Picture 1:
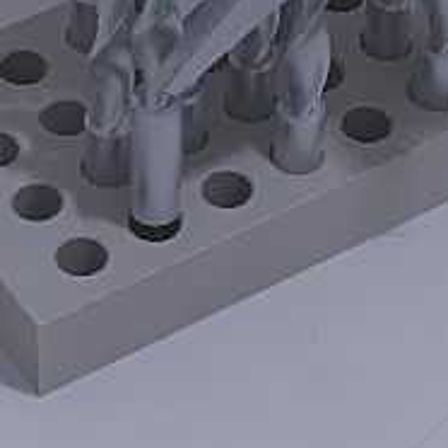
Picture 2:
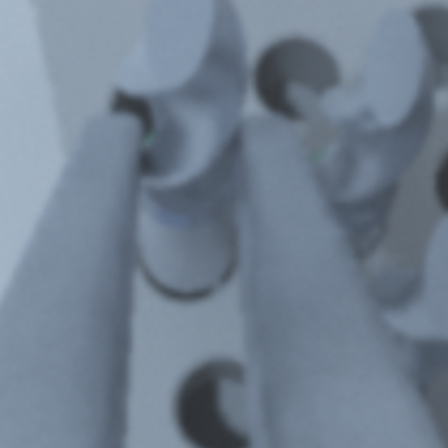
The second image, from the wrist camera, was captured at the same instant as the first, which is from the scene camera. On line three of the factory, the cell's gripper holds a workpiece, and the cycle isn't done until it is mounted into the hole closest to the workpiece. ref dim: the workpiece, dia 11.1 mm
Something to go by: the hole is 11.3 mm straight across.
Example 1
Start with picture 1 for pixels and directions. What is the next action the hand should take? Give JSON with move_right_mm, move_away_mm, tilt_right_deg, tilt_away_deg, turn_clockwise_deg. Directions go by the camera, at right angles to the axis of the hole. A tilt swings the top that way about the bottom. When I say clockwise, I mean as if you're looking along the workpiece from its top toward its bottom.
{"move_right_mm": -0.1, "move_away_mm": 0.0, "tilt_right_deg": 0, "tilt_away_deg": 0, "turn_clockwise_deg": 0}
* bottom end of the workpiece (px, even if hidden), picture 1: (155, 210)
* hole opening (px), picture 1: (154, 220)
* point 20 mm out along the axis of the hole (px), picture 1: (155, 157)
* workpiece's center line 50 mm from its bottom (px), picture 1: (157, 45)
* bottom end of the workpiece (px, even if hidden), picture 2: (187, 248)
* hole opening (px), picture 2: (188, 252)
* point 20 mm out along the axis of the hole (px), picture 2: (187, 216)
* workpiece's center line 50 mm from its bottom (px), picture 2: (183, 131)
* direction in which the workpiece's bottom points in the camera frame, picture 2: [0.01, 0.35, 0.93]
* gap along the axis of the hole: 3.2 mm
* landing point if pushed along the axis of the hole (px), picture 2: (188, 253)
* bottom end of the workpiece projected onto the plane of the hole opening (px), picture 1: (155, 220)
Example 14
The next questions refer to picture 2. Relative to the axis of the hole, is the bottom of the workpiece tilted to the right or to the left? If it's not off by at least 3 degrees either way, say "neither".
neither
